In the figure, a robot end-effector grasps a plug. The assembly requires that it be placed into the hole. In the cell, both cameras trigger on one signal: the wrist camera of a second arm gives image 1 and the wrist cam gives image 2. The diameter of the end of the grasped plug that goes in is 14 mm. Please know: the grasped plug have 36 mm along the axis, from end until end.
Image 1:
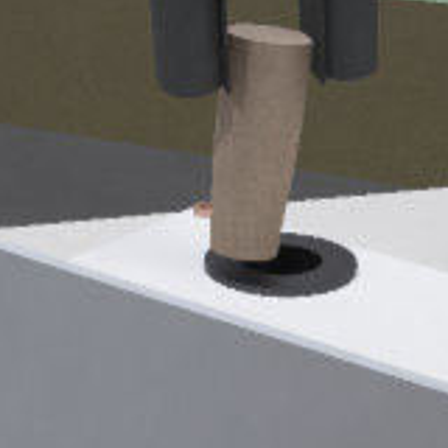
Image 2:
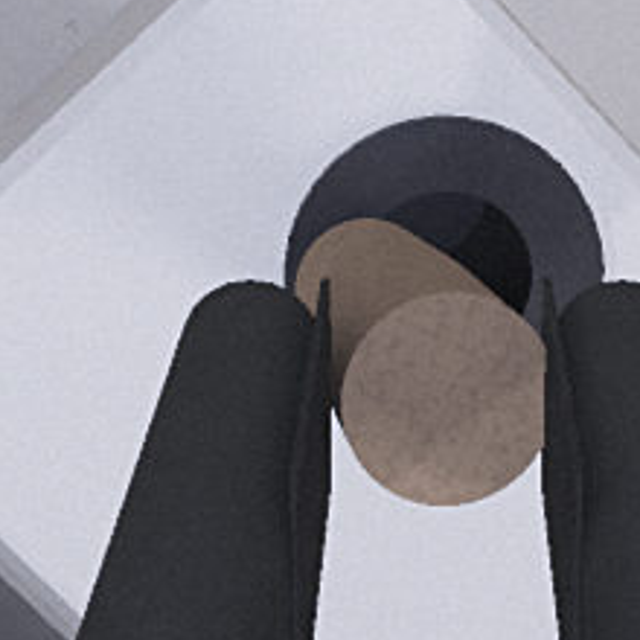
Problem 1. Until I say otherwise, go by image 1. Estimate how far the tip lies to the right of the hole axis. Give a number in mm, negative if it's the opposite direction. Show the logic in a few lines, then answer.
Tip at (243, 249), hole at (280, 259)
Gap along the axis ≈ 2.3 mm
Pushed straight in, it lands at (242, 261)
Its miss has a component of 37.9 px to the left
Scale that way ≈ 5.81 px/mm
Offset = 37.9 / 5.81 = 6.5 mm
Answer: -6.5

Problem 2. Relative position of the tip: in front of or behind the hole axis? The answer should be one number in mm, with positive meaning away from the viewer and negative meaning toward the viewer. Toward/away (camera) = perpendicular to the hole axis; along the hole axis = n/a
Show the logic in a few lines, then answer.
Image 1: tip at (243, 249), hole at (280, 259)
Image 2: tip at (365, 288), hole at (445, 277)
Let g be the gap along the axis, d the offset away from image 1's camera, and s the offset to the right in image 1
s ≈ -6.5 mm
In image 1 it looks 1.4 mm out along the axis: 0.93 g + 0.37 d = 1.4
In image 2 it looks -1.3 mm out along the axis: 0.26 g - 0.82 d + 0.51 s = -1.3
Solving: g = 2.2 mm, d = -1.8 mm
Answer: -1.8

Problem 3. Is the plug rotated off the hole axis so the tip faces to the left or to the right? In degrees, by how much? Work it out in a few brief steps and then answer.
Tip at (243, 249)
30 mm back along its center line: (264, 73)
If it were straight, that would be at (247, 75)
The difference has a component of 16.9 px to the right
At about 6.17 px/mm, that's 16.9 / 6.17 = 2.7 mm
Its back end leans asin(2.7 / 30) = 5° that way, so its tip points to the left
Answer: 5° left

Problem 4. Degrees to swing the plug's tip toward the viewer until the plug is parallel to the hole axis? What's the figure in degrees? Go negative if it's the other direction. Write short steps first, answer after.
Tip at (243, 249)
30 mm back along its center line: (264, 73)
If it were straight, that would be at (247, 75)
The difference has a component of 2.9 px away from the viewer
At about 1.64 px/mm, that's 2.9 / 1.64 = 1.8 mm
Its back end leans asin(1.8 / 30) = 3° that way, so its tip points toward the viewer
Answer: -3
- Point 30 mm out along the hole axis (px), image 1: (287, 87)
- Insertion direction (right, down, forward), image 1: [-0.04, 0.88, 0.48]
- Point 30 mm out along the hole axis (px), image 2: (481, 379)
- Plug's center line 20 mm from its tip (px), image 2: (407, 344)
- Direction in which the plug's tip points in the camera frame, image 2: [-0.18, -0.12, 0.98]
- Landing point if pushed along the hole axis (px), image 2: (364, 281)
